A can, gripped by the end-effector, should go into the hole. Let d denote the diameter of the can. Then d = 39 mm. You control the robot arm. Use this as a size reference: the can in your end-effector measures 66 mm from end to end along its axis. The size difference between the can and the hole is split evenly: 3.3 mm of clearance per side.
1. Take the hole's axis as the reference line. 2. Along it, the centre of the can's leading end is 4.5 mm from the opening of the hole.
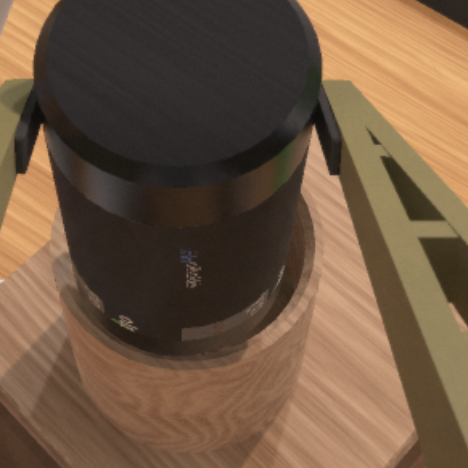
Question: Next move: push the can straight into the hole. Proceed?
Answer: No. Swing the can's back end 2.2 deg to the far side, pivoting on its leading end. Shift the can 6.2 mm to the far side. Then slide it straight in.
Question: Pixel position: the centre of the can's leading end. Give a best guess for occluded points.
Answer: [178, 256]
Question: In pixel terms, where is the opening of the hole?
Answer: [186, 237]
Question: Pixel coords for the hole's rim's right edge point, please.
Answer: [305, 233]
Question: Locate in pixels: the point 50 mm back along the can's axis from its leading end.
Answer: [177, 114]
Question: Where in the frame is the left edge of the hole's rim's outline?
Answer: [68, 241]
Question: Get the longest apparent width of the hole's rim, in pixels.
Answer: 237 px
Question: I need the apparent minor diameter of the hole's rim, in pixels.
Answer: 212 px
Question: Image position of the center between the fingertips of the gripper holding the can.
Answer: [177, 95]
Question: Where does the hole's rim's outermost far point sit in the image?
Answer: [182, 137]
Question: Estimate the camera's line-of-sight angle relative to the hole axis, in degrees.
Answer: 27.4 deg
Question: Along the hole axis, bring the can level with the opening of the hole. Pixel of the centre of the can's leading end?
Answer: [179, 267]
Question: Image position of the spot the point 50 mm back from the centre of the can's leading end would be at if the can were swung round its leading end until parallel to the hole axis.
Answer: [172, 103]
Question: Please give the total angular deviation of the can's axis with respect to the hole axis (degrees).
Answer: 2.4 deg
